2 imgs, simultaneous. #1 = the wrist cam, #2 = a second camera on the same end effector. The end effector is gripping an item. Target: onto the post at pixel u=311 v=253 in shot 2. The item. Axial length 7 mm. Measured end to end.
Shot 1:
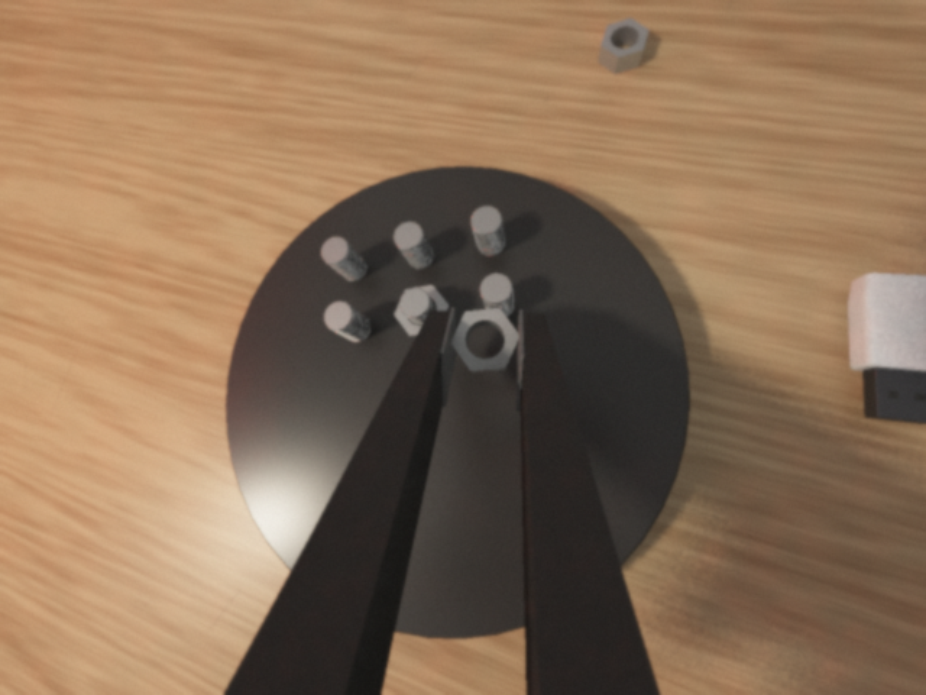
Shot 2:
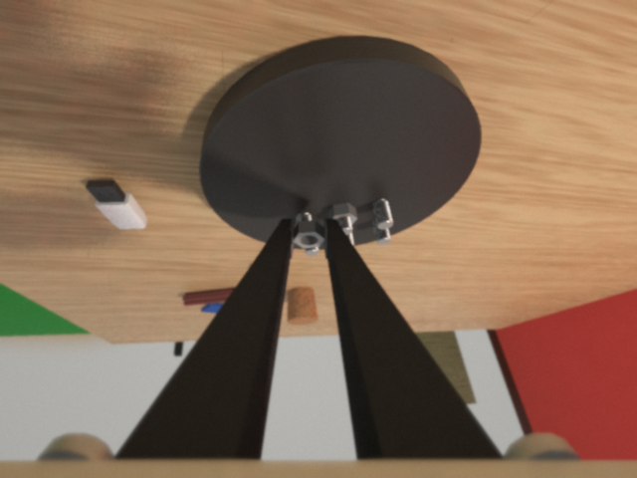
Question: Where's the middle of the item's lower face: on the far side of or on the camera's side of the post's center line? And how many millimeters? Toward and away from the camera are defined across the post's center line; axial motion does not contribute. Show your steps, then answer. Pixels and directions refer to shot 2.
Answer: Shot 2: leading end at [308, 228], post at [311, 253]
Shot 1: leading end at [486, 343], post at [485, 219]
Let g be the gap along the axis, d the offset away from shot 2's camera, and s the offset to the right in shot 2
s ≈ -0.3 mm
In shot 2 it looks -11.7 mm out along the axis: 0.9 g + 0.43 d = -11.7
In shot 1 it looks -26.5 mm out along the axis: 0.48 g + 0.86 d + 0.17 s = -26.5
Solving: g = 2.3 mm, d = -32.0 mm
So: camera's side, 32.0 mm

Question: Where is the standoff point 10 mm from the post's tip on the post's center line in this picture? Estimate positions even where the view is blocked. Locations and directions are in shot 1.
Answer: [480, 198]

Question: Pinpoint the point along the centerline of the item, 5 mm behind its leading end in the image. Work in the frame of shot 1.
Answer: [485, 340]

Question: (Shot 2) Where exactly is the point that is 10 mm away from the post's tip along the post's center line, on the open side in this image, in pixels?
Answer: [313, 269]

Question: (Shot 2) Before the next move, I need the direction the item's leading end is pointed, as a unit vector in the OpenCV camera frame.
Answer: [0.00, -0.83, 0.55]

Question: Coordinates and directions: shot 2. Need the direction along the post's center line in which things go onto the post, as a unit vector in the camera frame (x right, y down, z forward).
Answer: [-0.08, -0.87, 0.48]

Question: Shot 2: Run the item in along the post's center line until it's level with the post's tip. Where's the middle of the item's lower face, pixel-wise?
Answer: [308, 223]

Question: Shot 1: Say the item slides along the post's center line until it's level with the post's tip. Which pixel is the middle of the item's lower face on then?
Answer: [487, 345]
